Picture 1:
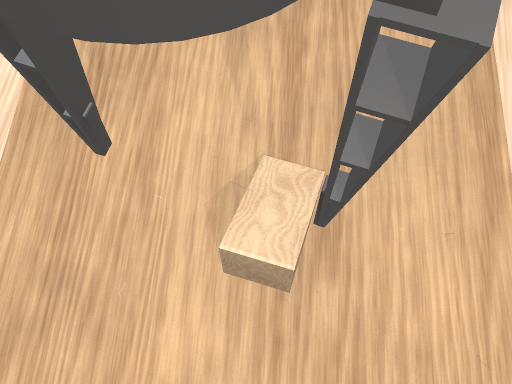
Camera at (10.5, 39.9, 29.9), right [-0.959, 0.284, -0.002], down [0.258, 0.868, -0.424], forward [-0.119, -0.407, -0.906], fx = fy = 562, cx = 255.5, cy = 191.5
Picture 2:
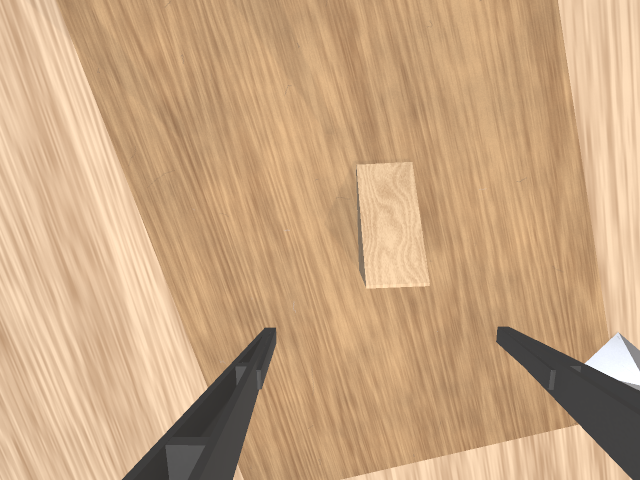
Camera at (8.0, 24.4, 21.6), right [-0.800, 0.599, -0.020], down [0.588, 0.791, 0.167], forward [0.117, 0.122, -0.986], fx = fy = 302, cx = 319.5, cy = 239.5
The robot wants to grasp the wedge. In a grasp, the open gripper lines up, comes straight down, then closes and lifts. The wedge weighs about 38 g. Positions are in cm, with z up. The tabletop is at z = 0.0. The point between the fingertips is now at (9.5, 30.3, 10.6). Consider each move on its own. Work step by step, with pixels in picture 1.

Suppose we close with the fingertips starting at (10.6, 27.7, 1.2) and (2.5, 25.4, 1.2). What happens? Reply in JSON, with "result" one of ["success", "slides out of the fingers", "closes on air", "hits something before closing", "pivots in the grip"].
Open fingertips: (190, 221) and (317, 149)
Their height above the table: 1.2 cm
Way in: clear.
The fingers overlap it by 0.7 cm from their tips.
They meet a corner or a slope.
That's too steep for friction to hold.
Answer: {"result": "slides out of the fingers"}

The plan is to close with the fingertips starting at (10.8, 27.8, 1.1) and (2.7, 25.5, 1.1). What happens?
Open fingertips: (187, 225) and (314, 153)
Their height above the table: 1.1 cm
Way in: clear.
The fingers overlap it by 0.9 cm from their tips.
They meet a corner or a slope.
That's too steep for friction to hold.
Answer: It slips out of the fingers as they lift.

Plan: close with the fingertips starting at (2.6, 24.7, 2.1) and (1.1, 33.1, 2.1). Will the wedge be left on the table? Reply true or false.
Open fingertips: (312, 131) and (392, 258)
Their height above the table: 2.1 cm
Way in: clear.
Between the pads: nothing. They close 1.6 cm short of it.
Answer: true

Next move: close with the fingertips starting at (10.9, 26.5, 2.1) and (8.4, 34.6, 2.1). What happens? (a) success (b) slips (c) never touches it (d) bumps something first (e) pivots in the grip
Open fingertips: (178, 197) and (266, 328)
Their height above the table: 2.1 cm
Way in: clear.
The fingers overlap it by 2.0 cm from their tips.
They meet a corner or a slope.
That's too steep for friction to hold.
Answer: b

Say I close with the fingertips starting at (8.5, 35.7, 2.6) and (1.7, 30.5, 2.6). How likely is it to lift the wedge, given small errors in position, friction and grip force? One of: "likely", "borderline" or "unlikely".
Open fingertips: (272, 348) and (364, 214)
Their height above the table: 2.6 cm
Way in: clear.
Between the pads: nothing. They close 0.8 cm to the side of it.
Answer: unlikely
